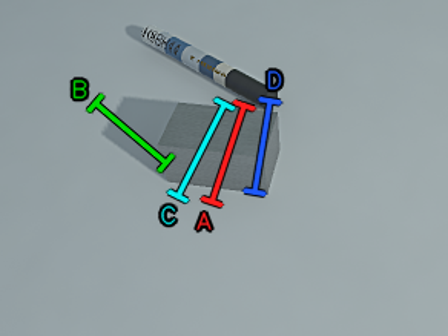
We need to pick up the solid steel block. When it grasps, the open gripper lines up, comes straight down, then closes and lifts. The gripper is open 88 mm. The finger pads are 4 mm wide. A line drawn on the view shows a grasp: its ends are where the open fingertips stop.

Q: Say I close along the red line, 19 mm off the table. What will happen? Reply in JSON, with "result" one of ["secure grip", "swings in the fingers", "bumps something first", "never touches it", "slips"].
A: {"result": "secure grip"}
